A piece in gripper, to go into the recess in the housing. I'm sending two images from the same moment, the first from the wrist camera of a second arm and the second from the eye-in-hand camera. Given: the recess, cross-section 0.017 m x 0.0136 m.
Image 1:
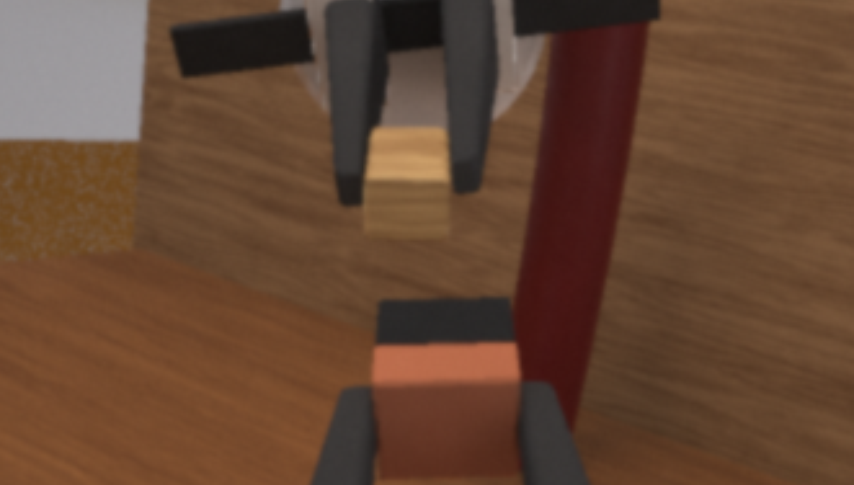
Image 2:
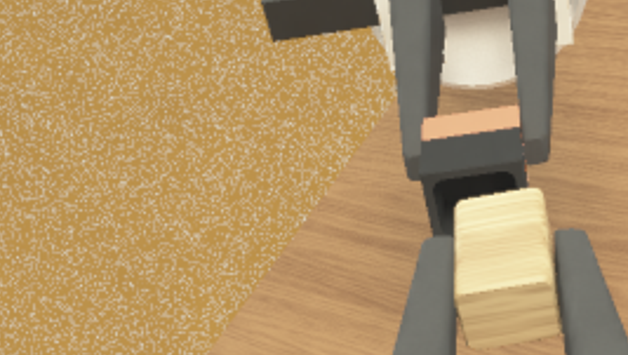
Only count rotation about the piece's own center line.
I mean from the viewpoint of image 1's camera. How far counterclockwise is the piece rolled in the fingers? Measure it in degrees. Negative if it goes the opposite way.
-7.9

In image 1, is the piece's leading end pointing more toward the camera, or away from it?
Toward
